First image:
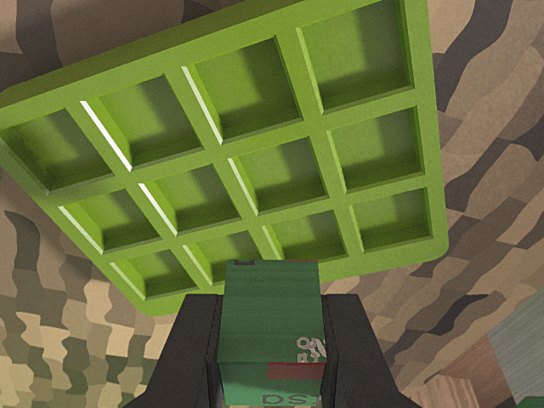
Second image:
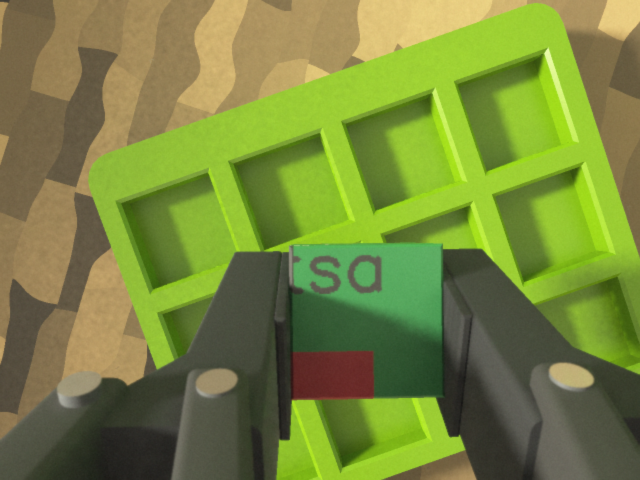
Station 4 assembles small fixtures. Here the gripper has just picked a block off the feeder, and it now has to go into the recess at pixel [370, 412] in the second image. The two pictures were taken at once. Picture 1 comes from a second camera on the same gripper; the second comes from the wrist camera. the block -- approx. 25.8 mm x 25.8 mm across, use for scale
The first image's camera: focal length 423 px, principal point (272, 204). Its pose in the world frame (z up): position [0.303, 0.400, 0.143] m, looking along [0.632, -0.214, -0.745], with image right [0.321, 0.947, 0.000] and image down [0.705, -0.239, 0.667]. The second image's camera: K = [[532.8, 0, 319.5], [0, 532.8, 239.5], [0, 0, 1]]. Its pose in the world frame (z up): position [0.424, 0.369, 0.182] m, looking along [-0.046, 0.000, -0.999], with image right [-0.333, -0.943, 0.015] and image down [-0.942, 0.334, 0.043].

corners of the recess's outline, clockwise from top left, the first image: (185, 68), (273, 38), (300, 119), (222, 142)
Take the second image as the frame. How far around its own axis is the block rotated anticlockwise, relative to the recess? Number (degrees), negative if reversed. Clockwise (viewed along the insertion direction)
-19
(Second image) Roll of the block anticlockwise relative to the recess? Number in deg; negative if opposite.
-19
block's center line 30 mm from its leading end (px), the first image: (271, 382)
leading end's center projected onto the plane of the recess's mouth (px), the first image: (272, 194)
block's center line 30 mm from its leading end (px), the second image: (366, 321)
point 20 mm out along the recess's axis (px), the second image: (378, 439)
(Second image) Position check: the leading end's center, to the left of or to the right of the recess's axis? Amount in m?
left, 0.0090 m
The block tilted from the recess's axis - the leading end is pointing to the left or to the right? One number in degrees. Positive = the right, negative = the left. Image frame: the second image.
0
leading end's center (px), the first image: (272, 284)
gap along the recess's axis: 0.0426 m
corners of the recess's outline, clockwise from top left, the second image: (312, 385), (398, 355), (427, 439), (342, 469)
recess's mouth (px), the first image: (245, 94)
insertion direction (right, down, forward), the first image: [0.00, -0.67, 0.74]
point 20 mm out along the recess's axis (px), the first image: (242, 128)
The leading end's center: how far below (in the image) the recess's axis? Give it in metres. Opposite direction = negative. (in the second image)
-0.0414
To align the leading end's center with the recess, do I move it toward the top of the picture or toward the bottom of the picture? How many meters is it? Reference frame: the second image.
down, 0.0414 m
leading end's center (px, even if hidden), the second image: (352, 300)
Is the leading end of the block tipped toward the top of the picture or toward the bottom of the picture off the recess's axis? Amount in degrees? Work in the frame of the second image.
down, 2 deg
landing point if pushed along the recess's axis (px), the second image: (341, 278)
